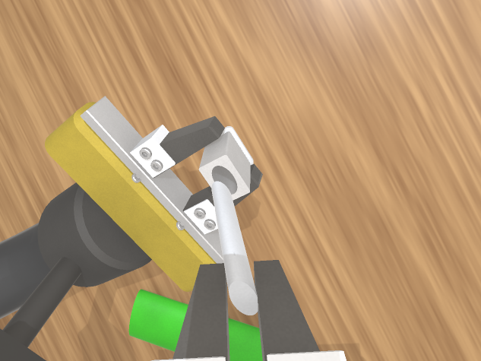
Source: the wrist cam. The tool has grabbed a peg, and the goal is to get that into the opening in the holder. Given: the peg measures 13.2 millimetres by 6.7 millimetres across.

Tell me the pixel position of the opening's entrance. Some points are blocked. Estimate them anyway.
(224, 180)

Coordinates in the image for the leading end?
(222, 194)

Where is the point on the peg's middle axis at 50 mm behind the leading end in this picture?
(242, 289)

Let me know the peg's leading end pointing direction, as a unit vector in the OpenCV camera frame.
[-0.10, -0.37, 0.92]

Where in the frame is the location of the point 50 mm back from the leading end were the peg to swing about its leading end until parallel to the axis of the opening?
(208, 293)

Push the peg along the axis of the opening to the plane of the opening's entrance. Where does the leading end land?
(223, 180)

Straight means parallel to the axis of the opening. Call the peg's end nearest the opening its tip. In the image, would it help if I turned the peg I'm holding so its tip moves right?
Yes

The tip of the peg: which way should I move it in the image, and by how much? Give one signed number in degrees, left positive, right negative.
-10°

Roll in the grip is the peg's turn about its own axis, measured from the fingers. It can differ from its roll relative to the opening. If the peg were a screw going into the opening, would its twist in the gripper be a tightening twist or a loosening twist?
It would be a loosening twist of 21 degrees.

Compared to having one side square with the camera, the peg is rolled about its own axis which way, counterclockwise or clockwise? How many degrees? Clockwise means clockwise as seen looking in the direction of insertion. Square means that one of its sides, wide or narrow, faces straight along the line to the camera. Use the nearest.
counterclockwise, 15 deg

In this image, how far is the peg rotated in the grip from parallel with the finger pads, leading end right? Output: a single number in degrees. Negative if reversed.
-6

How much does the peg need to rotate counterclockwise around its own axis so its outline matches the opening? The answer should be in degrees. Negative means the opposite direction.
+6

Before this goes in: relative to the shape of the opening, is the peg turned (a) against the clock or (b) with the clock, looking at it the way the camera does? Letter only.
b

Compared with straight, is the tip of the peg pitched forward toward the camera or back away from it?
The tip is pitched back away from the camera.
